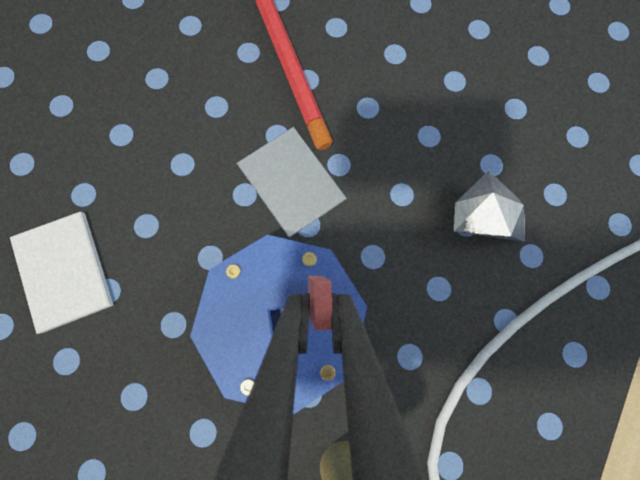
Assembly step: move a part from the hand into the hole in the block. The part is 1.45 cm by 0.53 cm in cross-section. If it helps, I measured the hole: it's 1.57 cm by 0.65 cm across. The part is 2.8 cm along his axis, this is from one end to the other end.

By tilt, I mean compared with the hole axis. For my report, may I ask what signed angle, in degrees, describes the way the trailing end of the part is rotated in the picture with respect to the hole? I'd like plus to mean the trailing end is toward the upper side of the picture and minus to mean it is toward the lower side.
-9°
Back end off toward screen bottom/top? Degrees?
Toward screen bottom, 9°
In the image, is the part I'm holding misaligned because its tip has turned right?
No
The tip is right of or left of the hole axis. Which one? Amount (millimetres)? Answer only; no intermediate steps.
Right, 12.7 mm
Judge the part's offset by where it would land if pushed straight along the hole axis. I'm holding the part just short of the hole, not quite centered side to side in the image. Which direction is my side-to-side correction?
Leftward.
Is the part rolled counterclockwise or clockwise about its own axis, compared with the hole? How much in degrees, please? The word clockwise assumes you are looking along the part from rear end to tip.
Clockwise, 9°
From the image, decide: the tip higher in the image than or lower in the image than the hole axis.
Higher
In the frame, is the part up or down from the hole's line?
It's up from the line in the frame.
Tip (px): [314, 295]
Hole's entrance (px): [280, 329]
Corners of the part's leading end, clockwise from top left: [307, 275], [321, 275], [321, 314], [307, 314]
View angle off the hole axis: 5°
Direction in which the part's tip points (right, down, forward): [-0.10, 0.03, 0.99]
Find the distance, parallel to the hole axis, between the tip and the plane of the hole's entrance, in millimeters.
Hard to tell when looking along the axis: about 0 to 17 mm. A side view would settle it.
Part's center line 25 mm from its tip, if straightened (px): [316, 292]
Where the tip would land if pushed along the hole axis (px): [314, 295]
